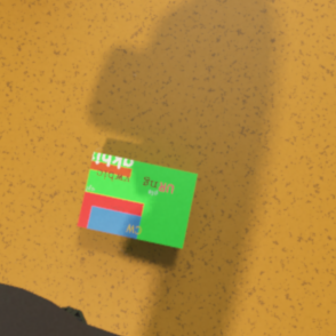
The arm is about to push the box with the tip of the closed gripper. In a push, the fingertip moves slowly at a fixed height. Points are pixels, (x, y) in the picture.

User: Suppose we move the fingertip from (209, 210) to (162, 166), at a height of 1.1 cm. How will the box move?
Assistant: It slides, and turns counterclockwise by about 30° (seen from above).
